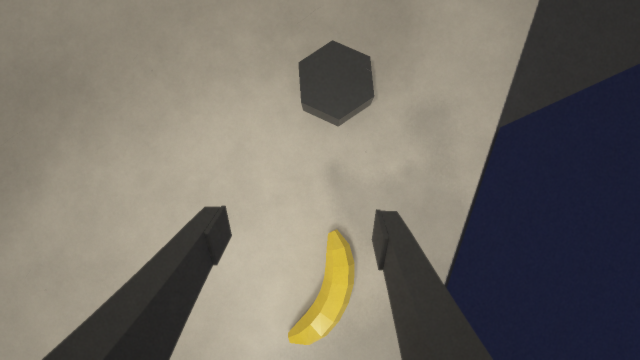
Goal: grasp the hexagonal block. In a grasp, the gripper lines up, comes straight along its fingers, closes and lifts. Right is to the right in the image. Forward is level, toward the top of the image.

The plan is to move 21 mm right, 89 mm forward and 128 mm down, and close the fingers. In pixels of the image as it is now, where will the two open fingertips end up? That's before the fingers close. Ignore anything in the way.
[305, 119] and [368, 120]

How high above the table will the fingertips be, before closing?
20 mm

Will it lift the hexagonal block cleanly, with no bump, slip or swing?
No

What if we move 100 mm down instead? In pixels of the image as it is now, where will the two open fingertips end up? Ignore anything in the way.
[276, 214] and [350, 216]

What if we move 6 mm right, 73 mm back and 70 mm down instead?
[274, 325] and [365, 329]

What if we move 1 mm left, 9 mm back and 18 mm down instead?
[240, 238] and [365, 241]

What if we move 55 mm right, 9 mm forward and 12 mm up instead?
[366, 199] and [531, 202]
